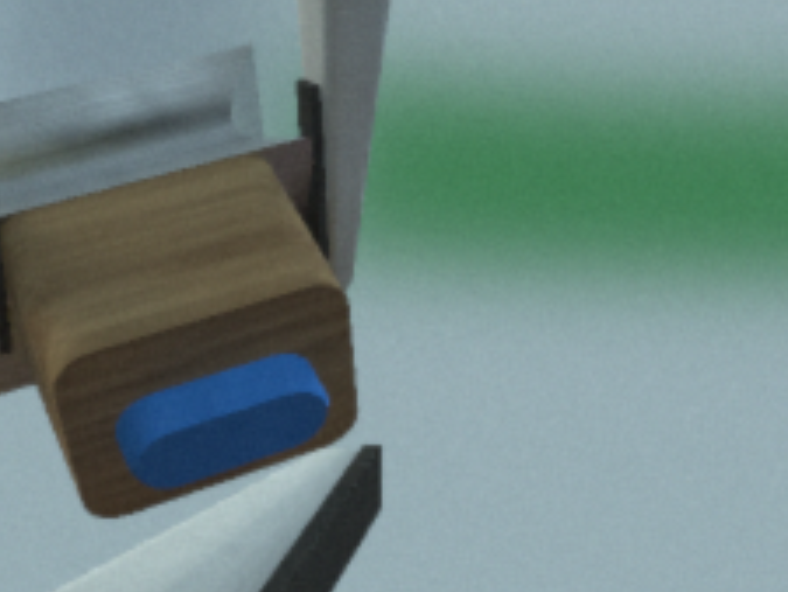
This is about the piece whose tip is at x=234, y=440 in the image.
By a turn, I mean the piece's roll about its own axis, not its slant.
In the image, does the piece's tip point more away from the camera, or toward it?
toward

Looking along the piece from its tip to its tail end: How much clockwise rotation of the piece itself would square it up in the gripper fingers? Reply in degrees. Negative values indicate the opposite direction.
10

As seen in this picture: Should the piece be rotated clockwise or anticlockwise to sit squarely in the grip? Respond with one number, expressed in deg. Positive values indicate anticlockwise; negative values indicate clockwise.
-10
